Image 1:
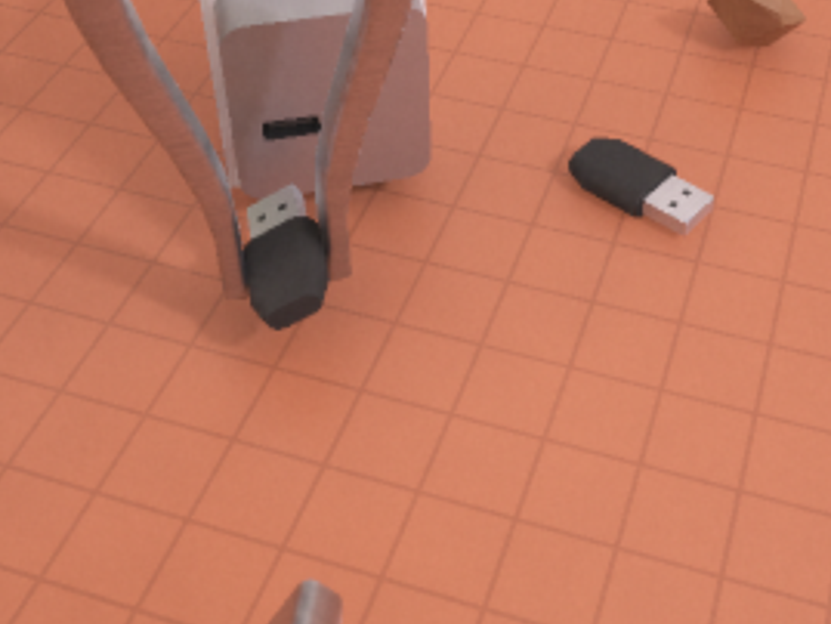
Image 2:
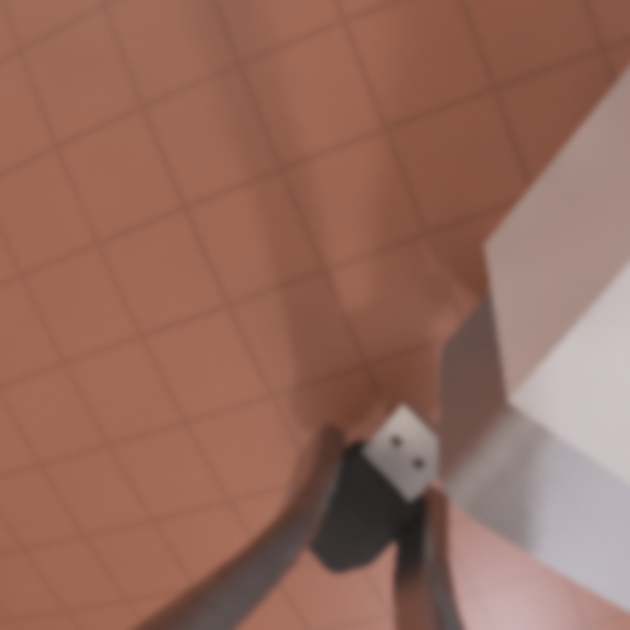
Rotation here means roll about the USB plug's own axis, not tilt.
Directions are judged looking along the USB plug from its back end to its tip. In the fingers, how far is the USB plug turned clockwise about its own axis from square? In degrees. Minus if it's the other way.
-26
